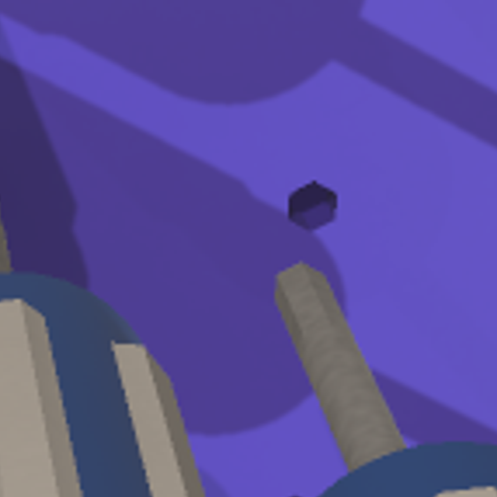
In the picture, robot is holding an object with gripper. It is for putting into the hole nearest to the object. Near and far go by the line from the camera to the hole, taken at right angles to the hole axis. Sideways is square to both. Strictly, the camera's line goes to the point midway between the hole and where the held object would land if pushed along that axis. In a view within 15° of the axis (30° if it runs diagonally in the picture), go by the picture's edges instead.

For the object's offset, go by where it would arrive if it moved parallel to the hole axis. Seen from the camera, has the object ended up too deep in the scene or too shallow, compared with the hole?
Too shallow
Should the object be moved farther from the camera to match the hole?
Yes
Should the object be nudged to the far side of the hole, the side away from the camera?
Yes
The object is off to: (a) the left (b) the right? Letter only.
a
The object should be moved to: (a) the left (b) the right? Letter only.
b
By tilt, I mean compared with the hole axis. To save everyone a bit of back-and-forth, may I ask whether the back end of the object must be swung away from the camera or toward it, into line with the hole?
Toward
